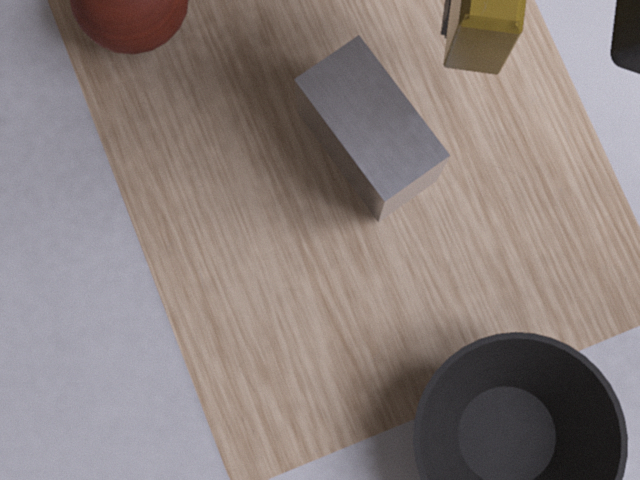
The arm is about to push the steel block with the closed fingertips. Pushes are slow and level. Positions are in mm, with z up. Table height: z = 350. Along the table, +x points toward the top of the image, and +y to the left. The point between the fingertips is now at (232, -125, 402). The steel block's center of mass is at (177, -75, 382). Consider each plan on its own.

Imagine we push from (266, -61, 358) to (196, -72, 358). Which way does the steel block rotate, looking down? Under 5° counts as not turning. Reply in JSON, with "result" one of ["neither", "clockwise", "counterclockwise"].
{"result": "neither"}

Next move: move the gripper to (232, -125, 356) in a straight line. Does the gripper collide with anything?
No

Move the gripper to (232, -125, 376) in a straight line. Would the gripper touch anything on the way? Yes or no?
No
